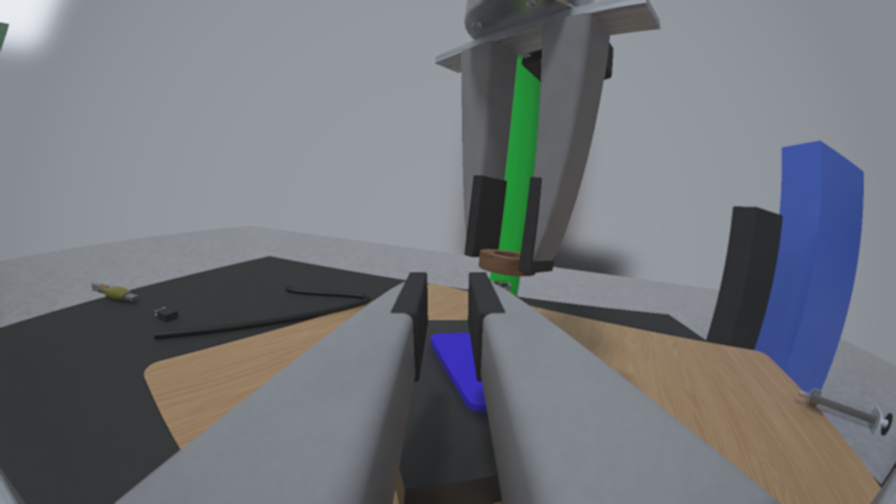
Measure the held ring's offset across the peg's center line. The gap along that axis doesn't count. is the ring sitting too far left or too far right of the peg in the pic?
too far right
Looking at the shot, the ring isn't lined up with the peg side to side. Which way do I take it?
Left
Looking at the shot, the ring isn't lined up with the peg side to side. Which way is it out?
Right
